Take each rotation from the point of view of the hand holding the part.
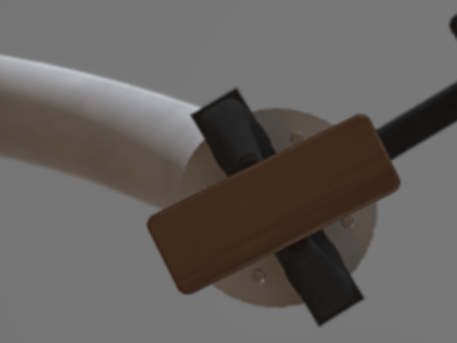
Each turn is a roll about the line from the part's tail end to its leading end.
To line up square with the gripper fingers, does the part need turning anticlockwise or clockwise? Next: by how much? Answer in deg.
5 degrees clockwise
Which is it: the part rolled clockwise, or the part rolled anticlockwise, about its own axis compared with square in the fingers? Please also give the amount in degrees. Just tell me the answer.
5 degrees anticlockwise
